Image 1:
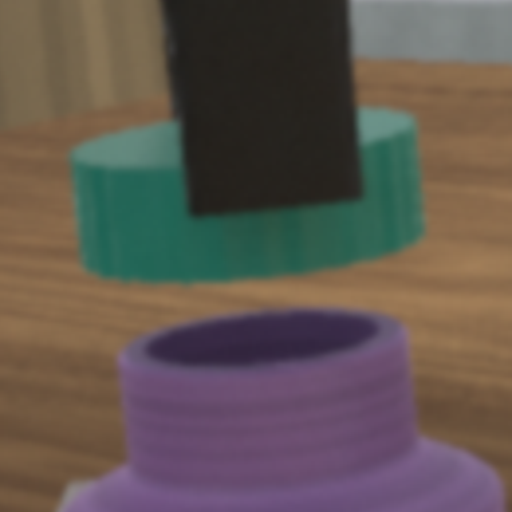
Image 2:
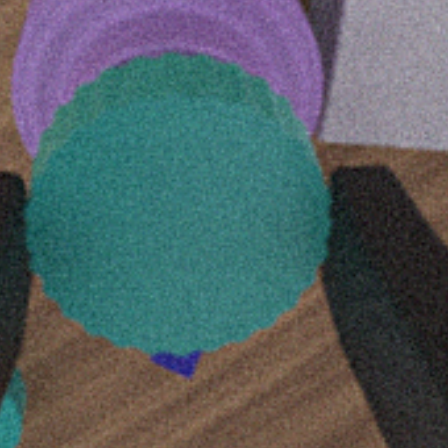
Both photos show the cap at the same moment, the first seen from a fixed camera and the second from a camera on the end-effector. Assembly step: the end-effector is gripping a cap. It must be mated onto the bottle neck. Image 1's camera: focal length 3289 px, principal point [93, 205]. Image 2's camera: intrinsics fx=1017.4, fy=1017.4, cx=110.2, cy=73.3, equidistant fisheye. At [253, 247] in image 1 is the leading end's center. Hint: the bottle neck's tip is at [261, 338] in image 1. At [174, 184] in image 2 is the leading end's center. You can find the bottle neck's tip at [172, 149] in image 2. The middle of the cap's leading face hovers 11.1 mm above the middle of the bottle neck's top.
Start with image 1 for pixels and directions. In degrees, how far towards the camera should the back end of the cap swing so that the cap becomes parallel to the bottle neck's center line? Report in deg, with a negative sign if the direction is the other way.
0
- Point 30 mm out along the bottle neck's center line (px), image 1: [237, 91]
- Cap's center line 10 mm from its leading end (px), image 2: [177, 221]
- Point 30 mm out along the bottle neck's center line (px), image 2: [180, 257]
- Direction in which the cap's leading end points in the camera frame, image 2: [0.01, -0.39, 0.92]
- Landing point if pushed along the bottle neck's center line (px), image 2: [171, 149]
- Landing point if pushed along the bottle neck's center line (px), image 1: [262, 338]
